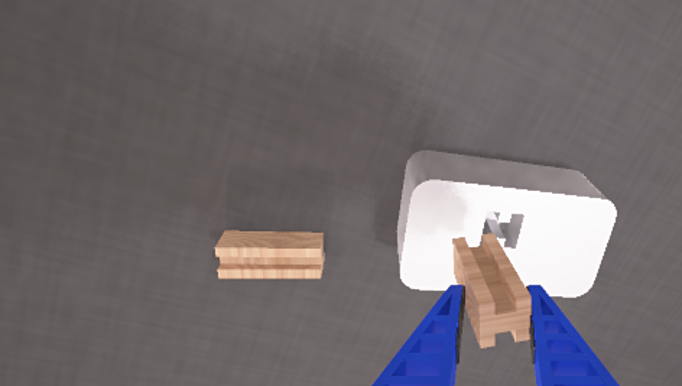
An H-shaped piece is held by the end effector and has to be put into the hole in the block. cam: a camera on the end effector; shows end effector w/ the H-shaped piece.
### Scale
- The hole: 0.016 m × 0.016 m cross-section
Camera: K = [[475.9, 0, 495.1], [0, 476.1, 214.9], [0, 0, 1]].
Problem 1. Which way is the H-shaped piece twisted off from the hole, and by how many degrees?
Counterclockwise, 12°

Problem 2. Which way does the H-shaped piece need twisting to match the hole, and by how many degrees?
Clockwise, 12°

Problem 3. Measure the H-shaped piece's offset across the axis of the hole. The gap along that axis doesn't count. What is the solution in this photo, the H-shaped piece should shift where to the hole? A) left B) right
B

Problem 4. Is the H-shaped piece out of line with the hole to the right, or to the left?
left

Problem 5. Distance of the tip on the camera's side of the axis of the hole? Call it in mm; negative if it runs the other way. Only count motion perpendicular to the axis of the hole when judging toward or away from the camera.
+11

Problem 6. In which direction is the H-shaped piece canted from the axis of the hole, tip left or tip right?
left

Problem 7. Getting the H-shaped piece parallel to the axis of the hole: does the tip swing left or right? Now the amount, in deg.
3° right

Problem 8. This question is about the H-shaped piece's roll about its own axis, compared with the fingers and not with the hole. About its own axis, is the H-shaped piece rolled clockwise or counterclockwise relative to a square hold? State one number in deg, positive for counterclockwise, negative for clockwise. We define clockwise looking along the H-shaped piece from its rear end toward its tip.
0

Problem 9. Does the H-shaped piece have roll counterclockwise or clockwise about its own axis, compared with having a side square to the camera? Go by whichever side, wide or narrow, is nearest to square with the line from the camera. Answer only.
clockwise
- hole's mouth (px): (501, 230)
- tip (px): (473, 254)
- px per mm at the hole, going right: 2.5
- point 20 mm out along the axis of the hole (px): (514, 255)
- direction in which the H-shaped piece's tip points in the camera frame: [-0.26, -0.40, 0.88]
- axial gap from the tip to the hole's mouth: 25 mm
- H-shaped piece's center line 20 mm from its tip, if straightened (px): (485, 287)
